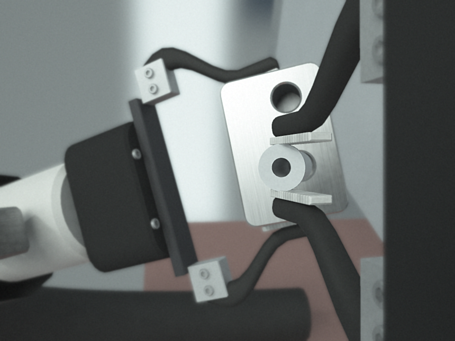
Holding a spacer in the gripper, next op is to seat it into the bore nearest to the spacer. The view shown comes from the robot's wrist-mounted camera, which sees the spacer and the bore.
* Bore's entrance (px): (300, 166)
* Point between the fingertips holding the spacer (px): (279, 167)
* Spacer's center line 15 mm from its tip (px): (287, 167)
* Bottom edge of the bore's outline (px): (299, 180)
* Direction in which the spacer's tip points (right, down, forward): [0.36, -0.03, 0.93]
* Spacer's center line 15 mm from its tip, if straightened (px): (294, 166)
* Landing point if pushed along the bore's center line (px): (299, 166)

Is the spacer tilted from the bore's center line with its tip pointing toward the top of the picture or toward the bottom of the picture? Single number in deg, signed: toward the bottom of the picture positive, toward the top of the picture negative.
-1

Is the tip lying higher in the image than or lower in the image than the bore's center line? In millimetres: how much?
0.1 mm lower

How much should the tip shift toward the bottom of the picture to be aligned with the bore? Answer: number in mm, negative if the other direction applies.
-0.1

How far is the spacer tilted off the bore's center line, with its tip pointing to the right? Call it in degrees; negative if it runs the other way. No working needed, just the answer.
9

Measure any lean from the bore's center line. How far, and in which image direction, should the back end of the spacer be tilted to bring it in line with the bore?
9° to the right
